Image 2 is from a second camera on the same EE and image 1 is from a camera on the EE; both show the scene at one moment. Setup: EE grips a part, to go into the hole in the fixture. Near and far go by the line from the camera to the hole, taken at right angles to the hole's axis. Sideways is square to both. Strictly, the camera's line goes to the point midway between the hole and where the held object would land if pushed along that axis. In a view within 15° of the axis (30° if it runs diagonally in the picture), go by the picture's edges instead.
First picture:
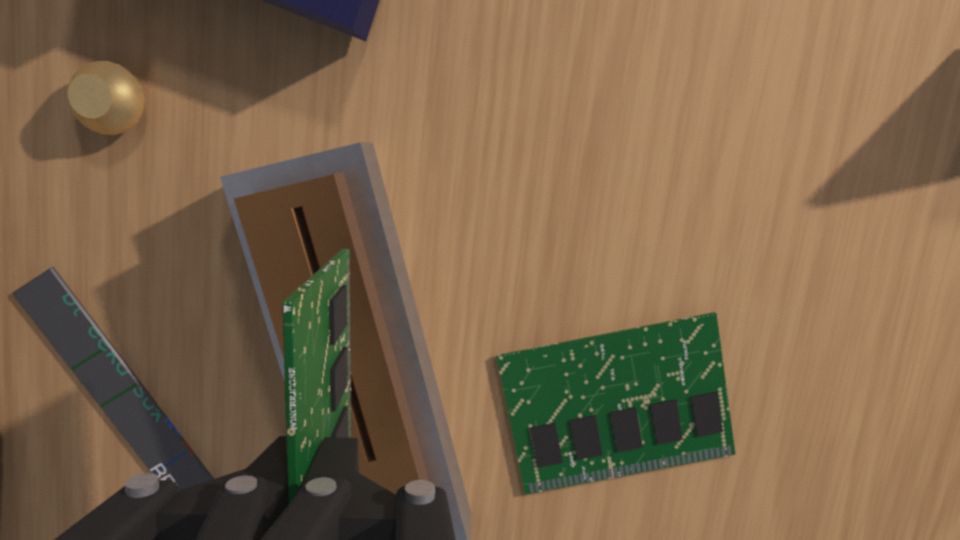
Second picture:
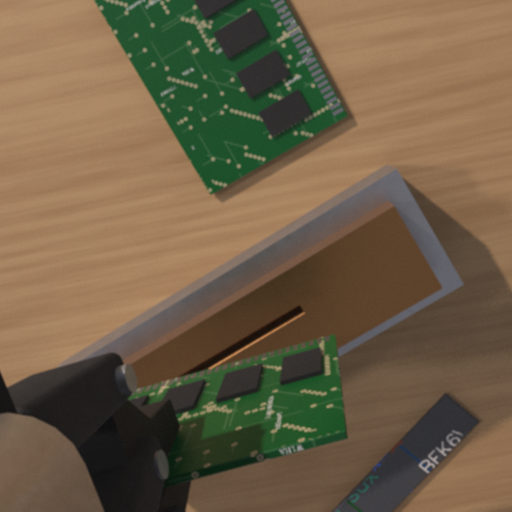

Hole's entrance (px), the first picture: (336, 339)
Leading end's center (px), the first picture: (347, 401)
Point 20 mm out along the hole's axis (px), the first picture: (319, 364)
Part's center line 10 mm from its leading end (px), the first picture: (340, 419)
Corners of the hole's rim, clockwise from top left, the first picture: (293, 211), (302, 209), (375, 458), (367, 460)
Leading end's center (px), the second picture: (191, 376)
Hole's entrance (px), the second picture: (191, 373)
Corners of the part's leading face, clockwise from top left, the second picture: (56, 411), (328, 335), (330, 341), (58, 416)
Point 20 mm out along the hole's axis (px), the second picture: (178, 403)
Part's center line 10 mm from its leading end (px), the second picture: (183, 392)
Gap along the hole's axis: 25.6 mm
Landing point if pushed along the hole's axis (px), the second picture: (207, 342)
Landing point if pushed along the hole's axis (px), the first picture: (364, 365)
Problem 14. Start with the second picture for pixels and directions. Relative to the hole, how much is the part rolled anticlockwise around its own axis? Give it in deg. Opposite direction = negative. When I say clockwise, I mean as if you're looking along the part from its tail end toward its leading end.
-15
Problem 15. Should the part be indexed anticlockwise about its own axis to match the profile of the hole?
Yes
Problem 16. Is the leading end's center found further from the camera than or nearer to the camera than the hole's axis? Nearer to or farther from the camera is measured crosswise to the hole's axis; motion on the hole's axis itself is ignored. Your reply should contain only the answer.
Nearer
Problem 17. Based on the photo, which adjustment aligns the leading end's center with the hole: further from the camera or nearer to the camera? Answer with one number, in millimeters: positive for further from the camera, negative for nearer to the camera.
10.8
